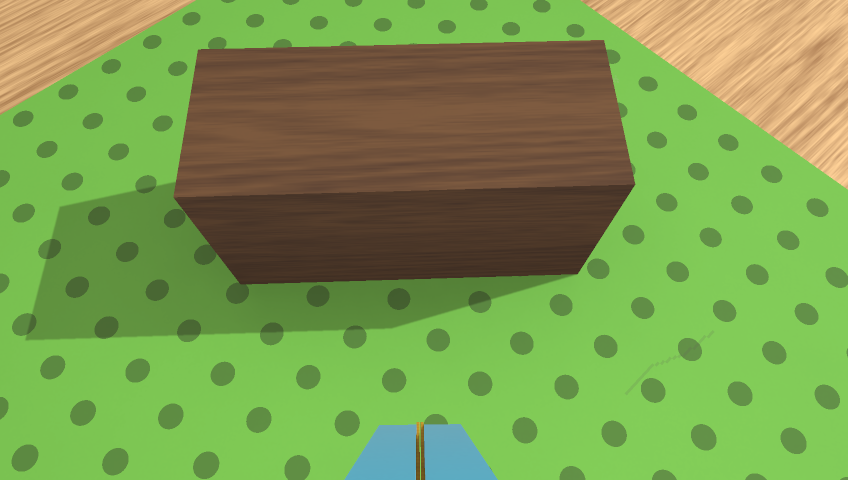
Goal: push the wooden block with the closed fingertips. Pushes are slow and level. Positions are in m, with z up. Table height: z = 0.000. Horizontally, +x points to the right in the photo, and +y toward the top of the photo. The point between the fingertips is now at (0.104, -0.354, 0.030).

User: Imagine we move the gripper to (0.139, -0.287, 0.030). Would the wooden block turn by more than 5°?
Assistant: Yes.

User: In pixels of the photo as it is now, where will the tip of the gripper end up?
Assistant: (565, 147)

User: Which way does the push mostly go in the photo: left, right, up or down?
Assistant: up

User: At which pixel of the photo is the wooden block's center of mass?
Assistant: (406, 172)

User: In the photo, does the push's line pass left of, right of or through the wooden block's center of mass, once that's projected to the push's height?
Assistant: Right of it

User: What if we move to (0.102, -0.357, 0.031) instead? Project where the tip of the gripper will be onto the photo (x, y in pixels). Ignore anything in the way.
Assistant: (408, 456)

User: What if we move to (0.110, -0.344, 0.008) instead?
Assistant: (448, 405)

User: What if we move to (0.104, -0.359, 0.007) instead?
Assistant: (421, 476)

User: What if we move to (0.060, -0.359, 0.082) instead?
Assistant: (17, 425)
